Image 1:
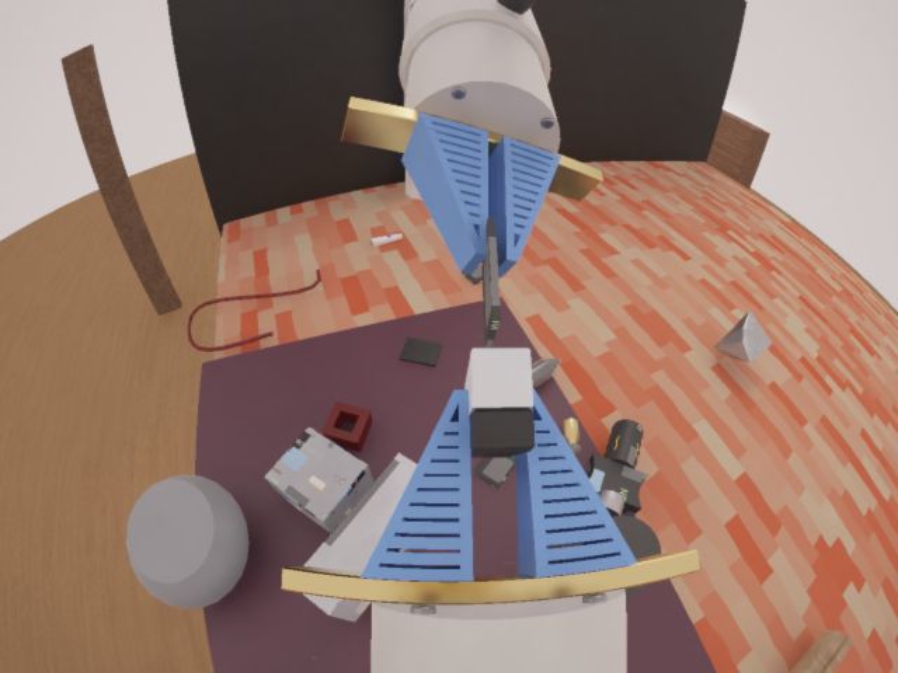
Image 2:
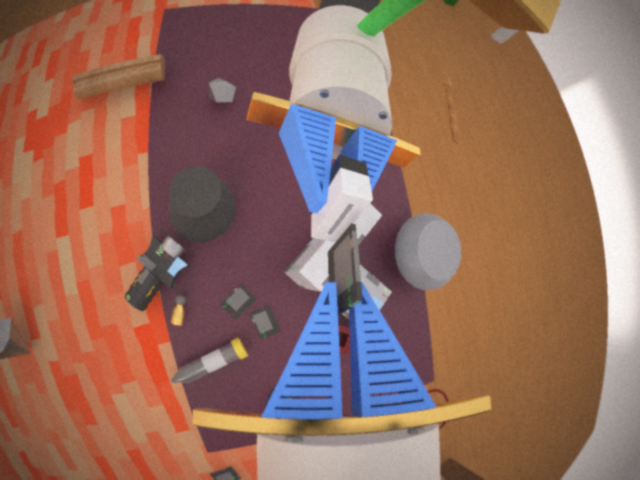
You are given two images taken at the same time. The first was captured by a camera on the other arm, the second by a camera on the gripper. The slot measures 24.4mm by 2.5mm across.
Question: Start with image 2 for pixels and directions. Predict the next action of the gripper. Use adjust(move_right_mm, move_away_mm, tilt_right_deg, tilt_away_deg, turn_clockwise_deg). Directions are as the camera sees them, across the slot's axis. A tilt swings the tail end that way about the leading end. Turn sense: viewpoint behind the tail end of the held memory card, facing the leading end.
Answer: adjust(0.0, 0.1, 0, 0, 0)
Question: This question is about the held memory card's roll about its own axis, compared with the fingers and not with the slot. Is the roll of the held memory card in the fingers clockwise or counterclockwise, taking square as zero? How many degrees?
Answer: 20 deg clockwise
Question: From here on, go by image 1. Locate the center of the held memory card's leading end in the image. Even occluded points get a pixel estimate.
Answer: [492, 335]
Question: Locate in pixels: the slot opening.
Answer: [492, 367]
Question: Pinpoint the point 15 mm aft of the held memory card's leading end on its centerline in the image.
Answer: [489, 287]
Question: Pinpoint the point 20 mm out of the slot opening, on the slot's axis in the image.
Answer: [490, 301]
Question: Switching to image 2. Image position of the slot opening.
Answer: [339, 220]
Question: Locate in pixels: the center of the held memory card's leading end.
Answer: [340, 238]
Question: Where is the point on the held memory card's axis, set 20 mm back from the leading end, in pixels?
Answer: [343, 281]
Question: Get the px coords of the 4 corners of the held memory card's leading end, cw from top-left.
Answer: [351, 222], [355, 223], [331, 252], [327, 251]
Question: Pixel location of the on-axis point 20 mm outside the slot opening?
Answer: [342, 260]
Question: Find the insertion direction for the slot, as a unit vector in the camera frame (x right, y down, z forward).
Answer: [-0.01, -0.85, 0.53]
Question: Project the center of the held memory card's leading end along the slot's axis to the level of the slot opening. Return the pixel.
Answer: [339, 220]
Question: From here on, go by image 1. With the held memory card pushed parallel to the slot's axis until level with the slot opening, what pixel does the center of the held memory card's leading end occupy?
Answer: [493, 367]
